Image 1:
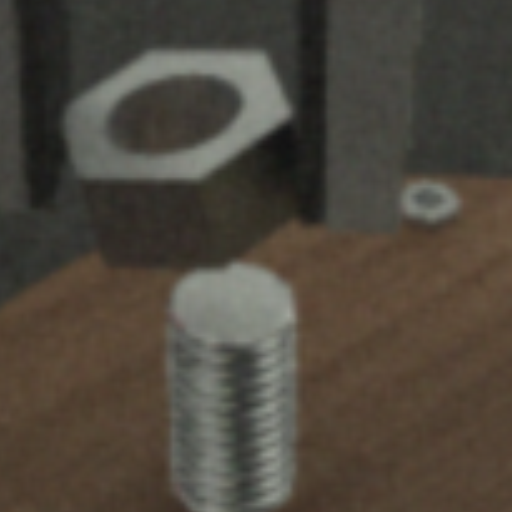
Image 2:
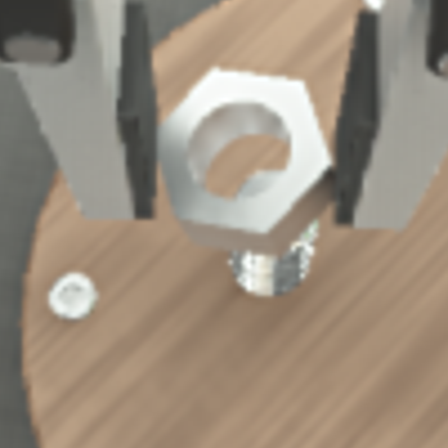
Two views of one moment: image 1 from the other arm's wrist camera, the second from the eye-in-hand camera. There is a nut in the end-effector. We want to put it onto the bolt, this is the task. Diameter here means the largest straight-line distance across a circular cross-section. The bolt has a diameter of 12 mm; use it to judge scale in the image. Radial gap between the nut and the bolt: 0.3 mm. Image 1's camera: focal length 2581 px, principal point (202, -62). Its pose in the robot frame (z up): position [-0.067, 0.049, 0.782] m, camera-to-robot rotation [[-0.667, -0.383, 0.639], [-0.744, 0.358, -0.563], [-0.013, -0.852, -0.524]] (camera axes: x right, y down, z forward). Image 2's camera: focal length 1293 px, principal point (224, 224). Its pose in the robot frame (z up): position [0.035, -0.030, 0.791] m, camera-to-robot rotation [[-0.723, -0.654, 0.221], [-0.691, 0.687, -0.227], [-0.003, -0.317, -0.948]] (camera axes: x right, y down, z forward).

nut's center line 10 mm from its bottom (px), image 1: (173, 115)
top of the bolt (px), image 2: (275, 209)
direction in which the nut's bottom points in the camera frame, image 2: [0.20, 0.33, 0.92]
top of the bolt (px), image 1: (231, 300)
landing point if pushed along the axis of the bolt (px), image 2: (253, 208)
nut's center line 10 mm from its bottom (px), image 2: (239, 149)
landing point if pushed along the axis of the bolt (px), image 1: (199, 298)
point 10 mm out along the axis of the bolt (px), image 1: (230, 215)
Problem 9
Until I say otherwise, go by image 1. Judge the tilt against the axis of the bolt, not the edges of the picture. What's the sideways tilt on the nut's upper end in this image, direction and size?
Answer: Left, 11.3°
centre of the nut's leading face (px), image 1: (197, 205)
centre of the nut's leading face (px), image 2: (254, 180)
